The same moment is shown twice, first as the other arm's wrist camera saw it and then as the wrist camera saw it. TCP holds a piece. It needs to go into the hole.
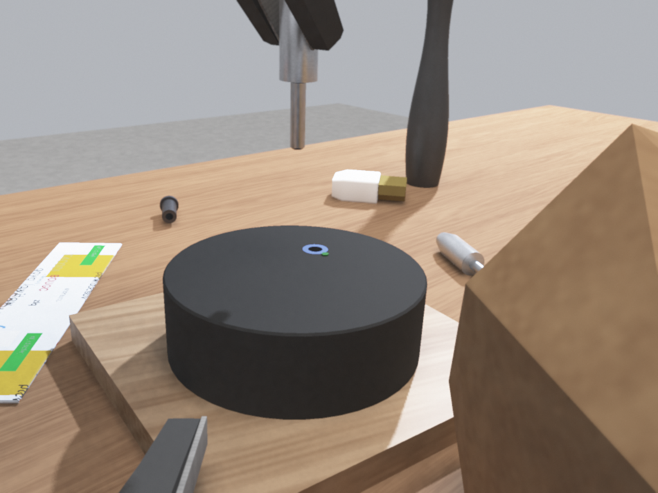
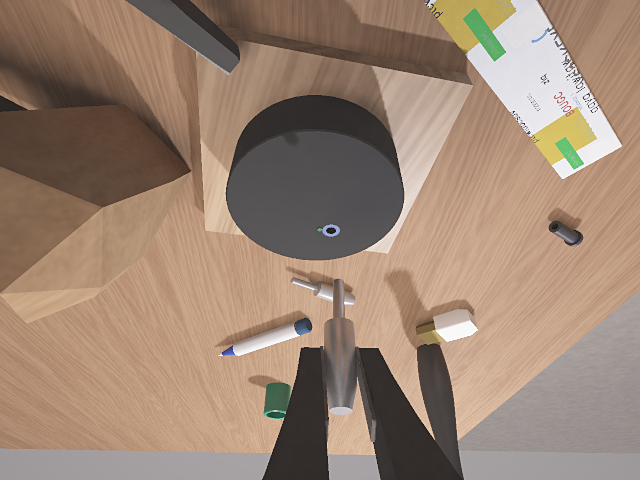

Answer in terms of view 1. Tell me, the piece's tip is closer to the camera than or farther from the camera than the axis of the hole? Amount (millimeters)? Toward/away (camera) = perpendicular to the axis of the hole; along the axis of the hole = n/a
Closer, 3 mm
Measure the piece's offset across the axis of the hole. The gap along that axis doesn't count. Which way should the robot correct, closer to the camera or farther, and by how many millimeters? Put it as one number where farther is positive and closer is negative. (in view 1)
+3 mm
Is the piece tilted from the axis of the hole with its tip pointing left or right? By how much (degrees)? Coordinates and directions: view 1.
0°
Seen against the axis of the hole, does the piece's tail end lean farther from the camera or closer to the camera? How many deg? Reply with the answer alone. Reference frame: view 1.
Closer, 1°
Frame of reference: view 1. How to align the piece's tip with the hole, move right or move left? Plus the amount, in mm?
Right, 6 mm
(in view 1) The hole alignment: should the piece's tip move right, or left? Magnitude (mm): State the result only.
Right, 6 mm
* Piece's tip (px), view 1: (297, 148)
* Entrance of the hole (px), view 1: (315, 249)
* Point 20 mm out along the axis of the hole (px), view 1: (317, 182)
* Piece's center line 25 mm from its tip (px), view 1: (298, 51)
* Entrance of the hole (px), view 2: (331, 230)
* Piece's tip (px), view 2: (338, 280)
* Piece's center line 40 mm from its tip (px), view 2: (340, 393)
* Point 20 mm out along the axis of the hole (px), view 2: (331, 268)
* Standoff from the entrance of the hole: 30 mm
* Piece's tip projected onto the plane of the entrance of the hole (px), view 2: (336, 220)
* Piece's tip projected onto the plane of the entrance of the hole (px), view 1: (295, 252)
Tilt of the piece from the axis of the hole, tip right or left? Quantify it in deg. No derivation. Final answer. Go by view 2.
Right, 1°
